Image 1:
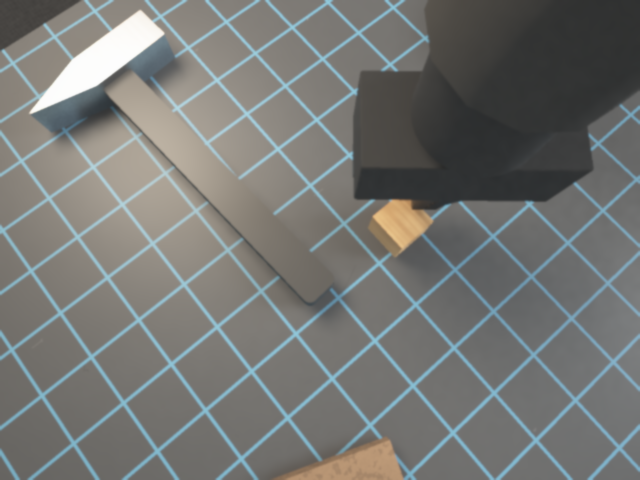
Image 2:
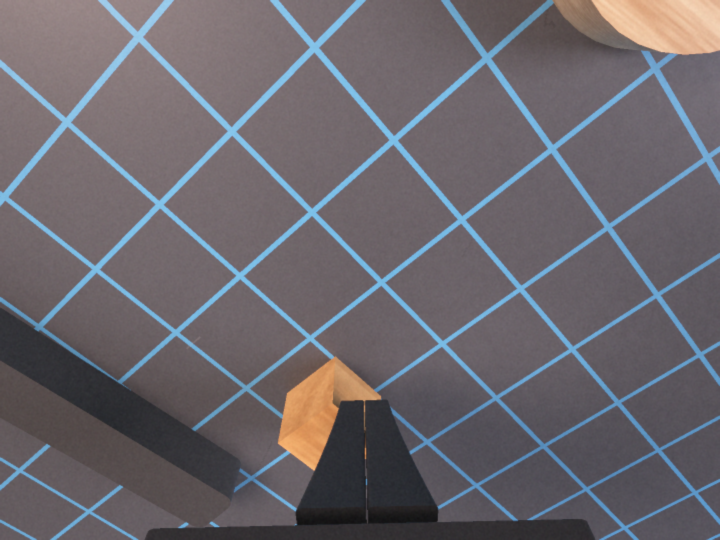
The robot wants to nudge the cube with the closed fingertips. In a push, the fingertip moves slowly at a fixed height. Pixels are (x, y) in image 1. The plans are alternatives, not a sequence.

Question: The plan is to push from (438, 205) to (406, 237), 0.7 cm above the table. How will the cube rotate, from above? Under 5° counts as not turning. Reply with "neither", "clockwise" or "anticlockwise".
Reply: clockwise

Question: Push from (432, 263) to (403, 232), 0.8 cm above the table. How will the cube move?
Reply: It slides along with almost no turn.

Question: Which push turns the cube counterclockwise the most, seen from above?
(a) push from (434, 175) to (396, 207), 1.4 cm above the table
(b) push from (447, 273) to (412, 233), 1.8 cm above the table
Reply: (a)

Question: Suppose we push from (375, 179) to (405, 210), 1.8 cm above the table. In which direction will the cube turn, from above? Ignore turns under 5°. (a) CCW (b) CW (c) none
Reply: b
